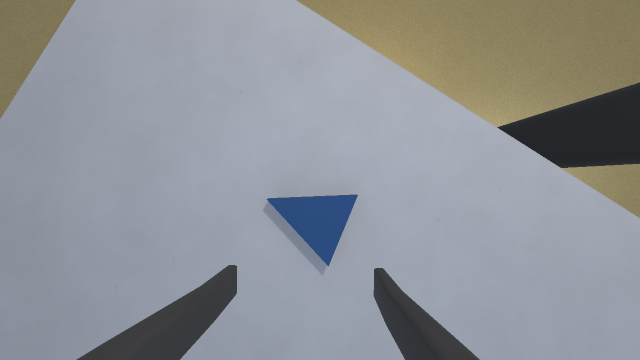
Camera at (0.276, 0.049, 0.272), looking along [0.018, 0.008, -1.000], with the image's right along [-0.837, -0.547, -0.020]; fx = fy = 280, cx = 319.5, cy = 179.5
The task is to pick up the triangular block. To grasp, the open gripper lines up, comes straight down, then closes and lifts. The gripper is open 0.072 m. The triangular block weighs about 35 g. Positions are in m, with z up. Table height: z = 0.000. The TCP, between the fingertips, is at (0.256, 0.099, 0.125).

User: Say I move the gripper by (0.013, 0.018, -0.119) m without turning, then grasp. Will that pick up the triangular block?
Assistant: No.

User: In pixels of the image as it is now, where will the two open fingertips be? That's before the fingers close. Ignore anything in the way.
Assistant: (254, 244) and (329, 245)

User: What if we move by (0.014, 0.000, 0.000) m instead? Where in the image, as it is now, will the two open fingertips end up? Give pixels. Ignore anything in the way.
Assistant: (214, 265) and (351, 268)

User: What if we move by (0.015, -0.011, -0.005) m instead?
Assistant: (228, 244) and (360, 247)

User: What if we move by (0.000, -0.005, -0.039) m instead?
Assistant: (259, 253) and (367, 255)

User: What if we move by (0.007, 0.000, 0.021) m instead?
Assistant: (210, 288) and (369, 291)
